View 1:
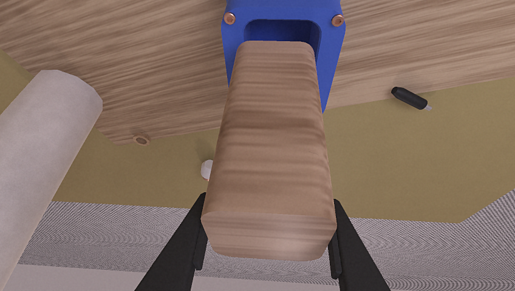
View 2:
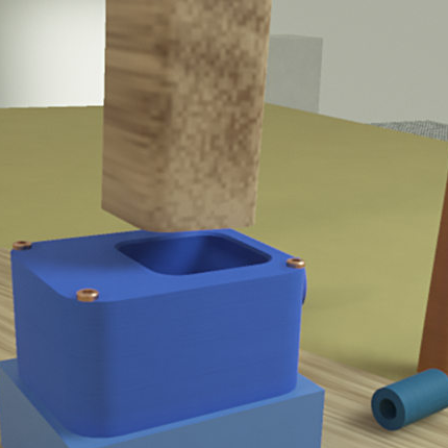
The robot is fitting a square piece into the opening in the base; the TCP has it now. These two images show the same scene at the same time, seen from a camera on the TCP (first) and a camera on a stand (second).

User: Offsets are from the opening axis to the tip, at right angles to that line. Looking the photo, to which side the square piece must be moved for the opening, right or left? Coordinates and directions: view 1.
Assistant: Right

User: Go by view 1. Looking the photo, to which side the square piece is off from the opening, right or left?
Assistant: Left

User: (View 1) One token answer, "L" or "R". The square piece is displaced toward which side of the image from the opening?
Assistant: L

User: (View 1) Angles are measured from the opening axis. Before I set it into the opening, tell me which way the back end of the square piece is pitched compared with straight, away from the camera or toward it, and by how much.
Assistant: Toward the camera by 3°

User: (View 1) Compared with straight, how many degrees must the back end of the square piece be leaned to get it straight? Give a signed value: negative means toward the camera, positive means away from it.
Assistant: +3°

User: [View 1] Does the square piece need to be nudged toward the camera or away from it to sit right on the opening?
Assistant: Toward it

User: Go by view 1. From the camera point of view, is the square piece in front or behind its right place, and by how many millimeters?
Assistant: Behind, 4.2 mm

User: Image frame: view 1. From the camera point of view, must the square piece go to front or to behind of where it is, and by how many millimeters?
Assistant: To front, 4.2 mm
